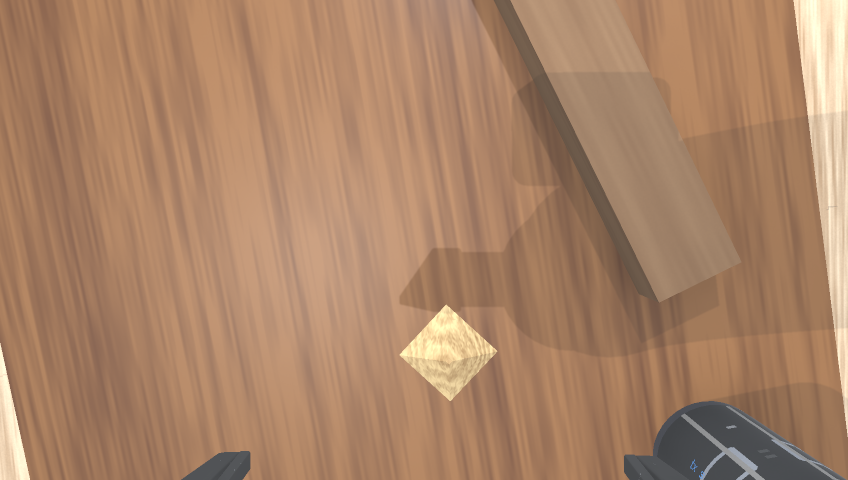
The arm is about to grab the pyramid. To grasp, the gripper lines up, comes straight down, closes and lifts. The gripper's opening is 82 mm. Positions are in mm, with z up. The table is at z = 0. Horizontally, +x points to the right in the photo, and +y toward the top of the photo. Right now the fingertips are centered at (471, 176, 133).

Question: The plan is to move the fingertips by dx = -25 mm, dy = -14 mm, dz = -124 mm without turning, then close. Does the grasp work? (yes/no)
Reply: no

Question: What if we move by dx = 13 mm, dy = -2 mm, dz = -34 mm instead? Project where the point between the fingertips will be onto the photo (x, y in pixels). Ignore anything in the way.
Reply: (480, 412)
